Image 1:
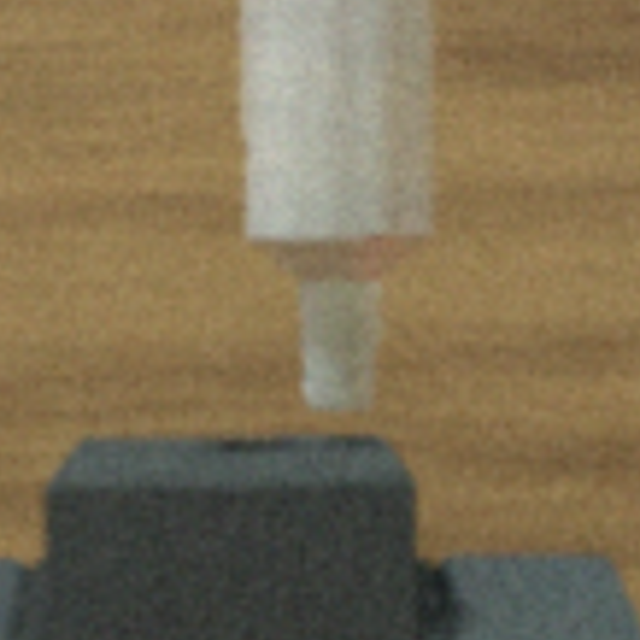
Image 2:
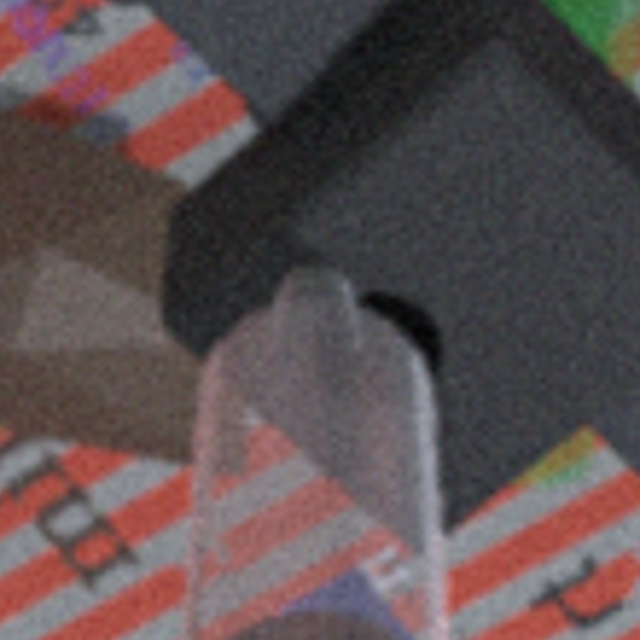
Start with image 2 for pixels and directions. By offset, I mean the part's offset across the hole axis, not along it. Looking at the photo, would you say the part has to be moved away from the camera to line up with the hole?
Yes

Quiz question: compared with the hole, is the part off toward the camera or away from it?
Toward it

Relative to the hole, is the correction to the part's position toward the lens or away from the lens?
Away from the lens

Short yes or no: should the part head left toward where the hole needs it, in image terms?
No

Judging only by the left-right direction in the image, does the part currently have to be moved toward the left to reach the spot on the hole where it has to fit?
No

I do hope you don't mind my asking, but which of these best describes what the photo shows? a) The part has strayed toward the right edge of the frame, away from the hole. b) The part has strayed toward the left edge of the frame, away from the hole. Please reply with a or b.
b
